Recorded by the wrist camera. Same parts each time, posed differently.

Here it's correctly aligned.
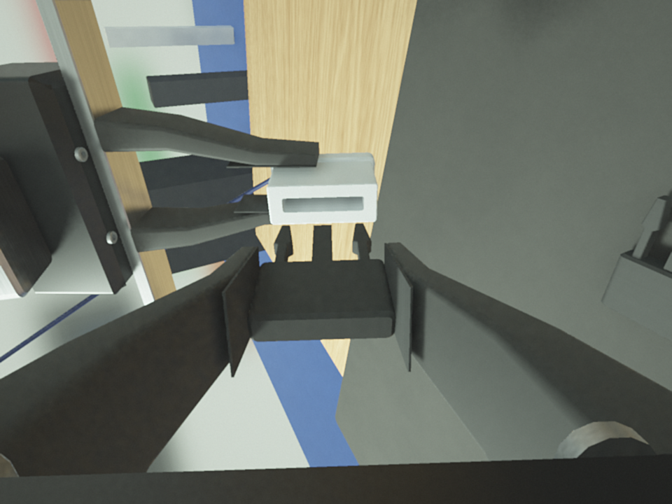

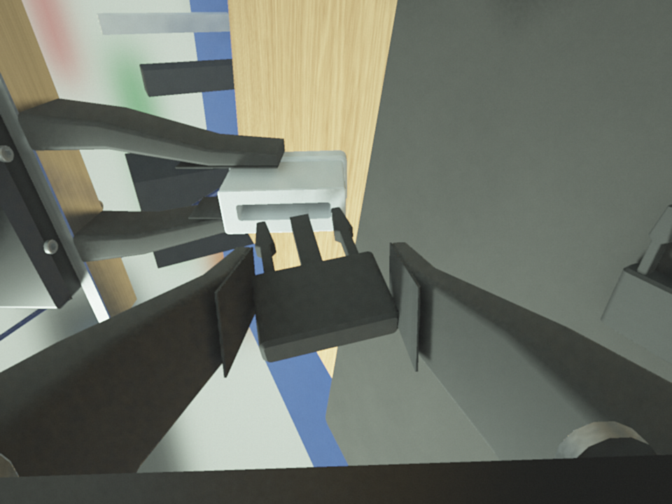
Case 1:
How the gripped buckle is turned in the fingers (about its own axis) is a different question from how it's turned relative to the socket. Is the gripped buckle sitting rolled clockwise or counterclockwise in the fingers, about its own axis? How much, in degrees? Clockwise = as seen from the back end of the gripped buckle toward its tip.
counterclockwise, 2.3 degrees
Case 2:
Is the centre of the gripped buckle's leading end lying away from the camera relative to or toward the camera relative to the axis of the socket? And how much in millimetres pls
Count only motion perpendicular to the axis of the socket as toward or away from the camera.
away, 0.5 mm
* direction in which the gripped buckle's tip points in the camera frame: [-0.24, -0.66, 0.71]

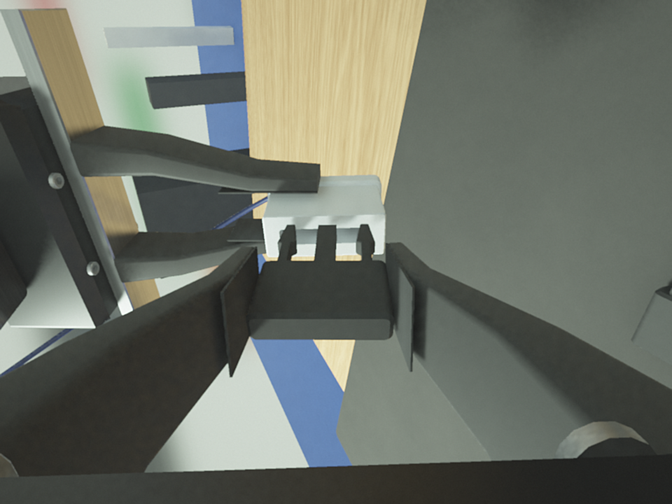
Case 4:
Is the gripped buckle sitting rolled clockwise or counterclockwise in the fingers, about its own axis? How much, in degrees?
0.0 degrees
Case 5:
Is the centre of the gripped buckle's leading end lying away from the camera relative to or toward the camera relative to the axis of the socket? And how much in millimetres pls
toward, 2.6 mm
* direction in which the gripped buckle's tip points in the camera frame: [0.02, -0.53, 0.85]

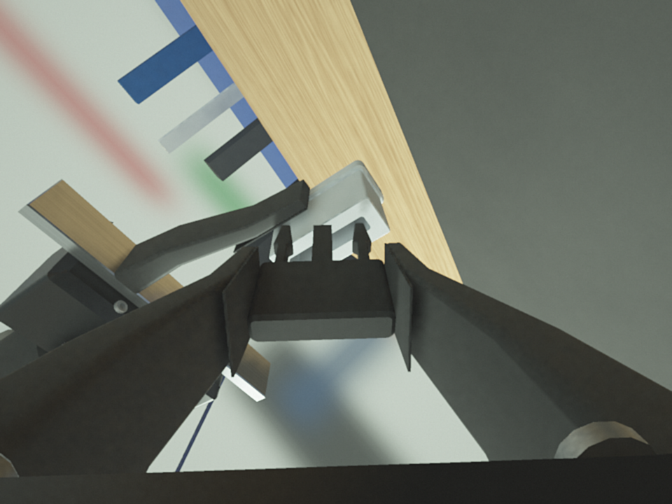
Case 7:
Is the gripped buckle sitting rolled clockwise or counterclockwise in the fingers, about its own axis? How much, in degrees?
0.0 degrees
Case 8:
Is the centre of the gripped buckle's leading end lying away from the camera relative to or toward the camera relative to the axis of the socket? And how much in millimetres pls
toward, 6.2 mm
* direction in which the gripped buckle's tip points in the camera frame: [-0.02, -0.53, 0.85]

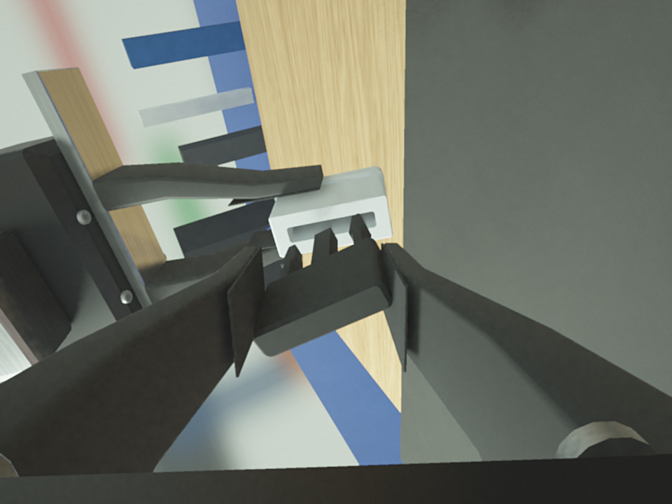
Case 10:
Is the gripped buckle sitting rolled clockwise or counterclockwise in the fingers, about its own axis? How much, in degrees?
counterclockwise, 26.9 degrees
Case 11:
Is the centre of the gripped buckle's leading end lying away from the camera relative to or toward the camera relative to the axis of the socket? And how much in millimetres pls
away, 1.2 mm
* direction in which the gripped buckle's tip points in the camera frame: [0.01, -0.46, 0.89]

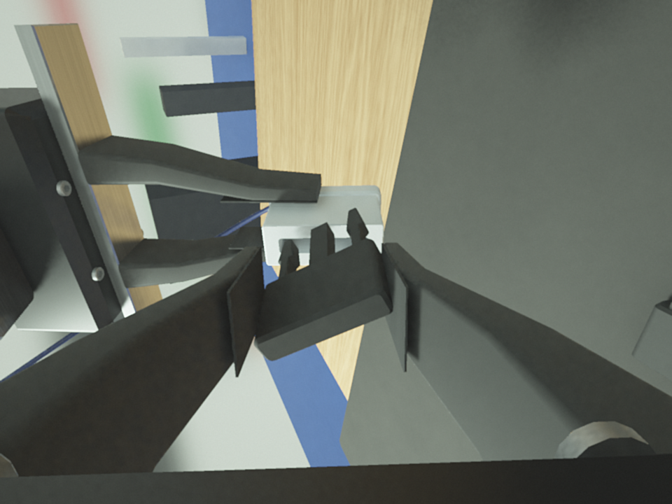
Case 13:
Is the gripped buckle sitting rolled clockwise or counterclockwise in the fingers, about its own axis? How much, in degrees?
counterclockwise, 26.8 degrees
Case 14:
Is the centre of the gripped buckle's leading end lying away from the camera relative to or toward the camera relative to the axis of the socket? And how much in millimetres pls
toward, 5.9 mm
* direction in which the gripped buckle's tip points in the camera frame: [-0.02, -0.53, 0.85]

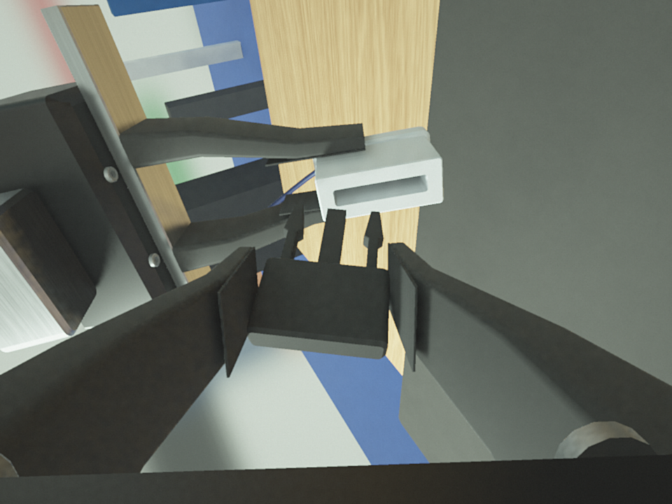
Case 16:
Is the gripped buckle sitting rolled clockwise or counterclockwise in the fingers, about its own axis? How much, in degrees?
clockwise, 1.8 degrees
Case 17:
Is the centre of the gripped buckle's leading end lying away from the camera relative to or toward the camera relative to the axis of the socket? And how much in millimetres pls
away, 2.3 mm
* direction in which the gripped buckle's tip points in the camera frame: [0.11, -0.75, 0.66]

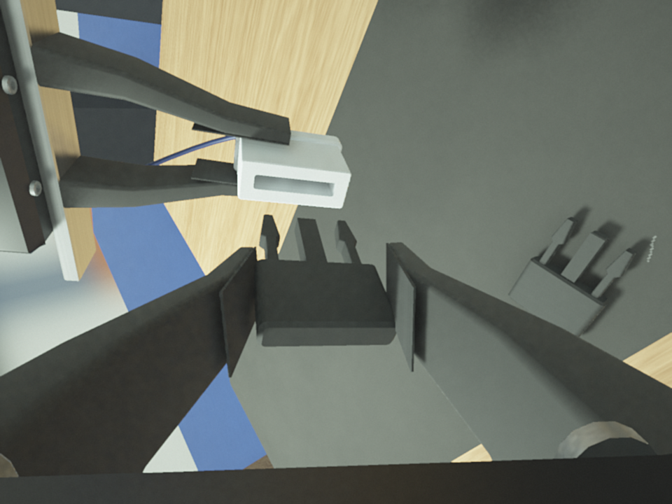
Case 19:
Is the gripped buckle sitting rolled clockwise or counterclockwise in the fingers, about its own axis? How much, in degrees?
clockwise, 14.1 degrees
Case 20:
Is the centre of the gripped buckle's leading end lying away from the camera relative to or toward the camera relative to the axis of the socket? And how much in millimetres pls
0.0 mm
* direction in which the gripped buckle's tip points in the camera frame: [-0.20, -0.62, 0.76]
